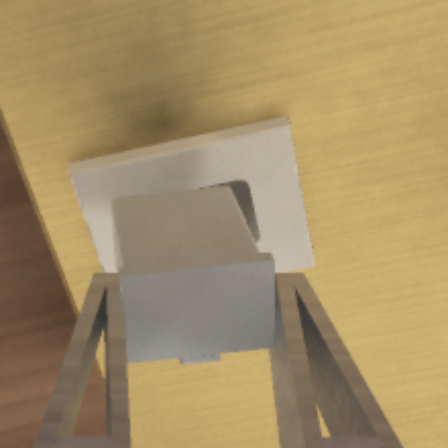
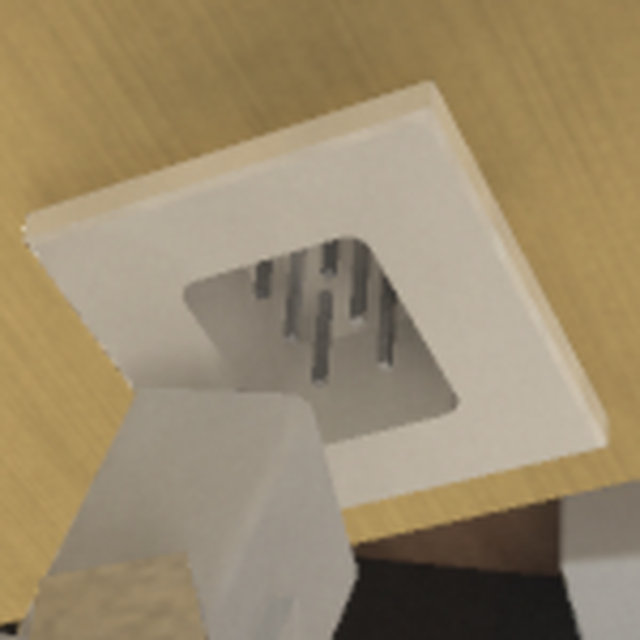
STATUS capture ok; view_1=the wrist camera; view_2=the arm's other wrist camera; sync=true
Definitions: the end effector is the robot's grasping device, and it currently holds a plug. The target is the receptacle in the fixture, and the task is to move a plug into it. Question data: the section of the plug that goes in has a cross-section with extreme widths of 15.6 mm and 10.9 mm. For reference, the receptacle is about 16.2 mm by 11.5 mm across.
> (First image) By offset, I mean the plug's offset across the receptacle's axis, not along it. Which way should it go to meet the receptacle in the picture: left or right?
Right

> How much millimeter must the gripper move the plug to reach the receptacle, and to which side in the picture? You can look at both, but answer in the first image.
3 mm to the right

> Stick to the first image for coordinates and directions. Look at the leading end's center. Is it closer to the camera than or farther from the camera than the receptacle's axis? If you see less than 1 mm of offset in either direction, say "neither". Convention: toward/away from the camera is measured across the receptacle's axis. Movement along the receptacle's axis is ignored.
Closer

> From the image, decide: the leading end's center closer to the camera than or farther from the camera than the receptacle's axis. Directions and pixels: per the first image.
Closer

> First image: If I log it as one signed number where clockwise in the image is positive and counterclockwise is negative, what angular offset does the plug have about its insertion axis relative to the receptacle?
11°

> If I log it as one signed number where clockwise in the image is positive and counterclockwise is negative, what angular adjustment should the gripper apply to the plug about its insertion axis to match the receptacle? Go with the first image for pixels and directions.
-11°

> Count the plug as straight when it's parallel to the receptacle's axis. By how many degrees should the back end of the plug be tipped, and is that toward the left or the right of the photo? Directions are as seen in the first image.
6°, toward the left.

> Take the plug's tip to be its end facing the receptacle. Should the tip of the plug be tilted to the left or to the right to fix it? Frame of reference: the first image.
The tip should be tilted to the right.

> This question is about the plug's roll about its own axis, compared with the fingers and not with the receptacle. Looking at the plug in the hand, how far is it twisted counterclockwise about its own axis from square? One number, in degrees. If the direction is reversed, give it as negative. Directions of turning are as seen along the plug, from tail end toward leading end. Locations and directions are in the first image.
5

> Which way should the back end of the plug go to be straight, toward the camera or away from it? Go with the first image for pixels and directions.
Away from the camera, by 13°.

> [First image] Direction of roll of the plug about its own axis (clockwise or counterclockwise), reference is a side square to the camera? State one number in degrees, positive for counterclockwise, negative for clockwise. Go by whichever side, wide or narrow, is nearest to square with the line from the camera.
-13
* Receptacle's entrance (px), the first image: (195, 223)
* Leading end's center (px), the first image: (172, 229)
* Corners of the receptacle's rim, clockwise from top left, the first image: (128, 202), (247, 177), (261, 242), (147, 265)
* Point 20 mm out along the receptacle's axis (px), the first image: (204, 324)
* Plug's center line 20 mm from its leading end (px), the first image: (196, 303)
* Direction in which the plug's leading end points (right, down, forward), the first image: [-0.05, -0.49, 0.87]
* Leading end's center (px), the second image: (249, 483)
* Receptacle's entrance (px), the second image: (322, 349)
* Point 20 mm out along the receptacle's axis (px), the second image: (300, 625)
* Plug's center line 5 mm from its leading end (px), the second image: (222, 544)
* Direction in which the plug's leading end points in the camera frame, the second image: [0.40, -0.77, 0.49]
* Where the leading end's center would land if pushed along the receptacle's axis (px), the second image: (258, 396)
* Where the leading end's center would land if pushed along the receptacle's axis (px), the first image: (170, 197)
